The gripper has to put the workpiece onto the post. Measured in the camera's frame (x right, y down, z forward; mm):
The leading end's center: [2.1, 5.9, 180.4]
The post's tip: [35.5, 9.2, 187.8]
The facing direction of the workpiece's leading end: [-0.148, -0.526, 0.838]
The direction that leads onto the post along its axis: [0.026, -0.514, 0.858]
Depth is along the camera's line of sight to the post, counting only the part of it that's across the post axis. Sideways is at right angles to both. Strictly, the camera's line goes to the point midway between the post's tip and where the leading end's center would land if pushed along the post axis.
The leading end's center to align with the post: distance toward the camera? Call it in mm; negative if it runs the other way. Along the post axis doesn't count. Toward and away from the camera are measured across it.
-11.4
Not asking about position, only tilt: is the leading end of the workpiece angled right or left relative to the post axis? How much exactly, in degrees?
Left, 10°
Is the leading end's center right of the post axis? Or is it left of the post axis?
Left
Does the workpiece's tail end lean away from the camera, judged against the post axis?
Yes
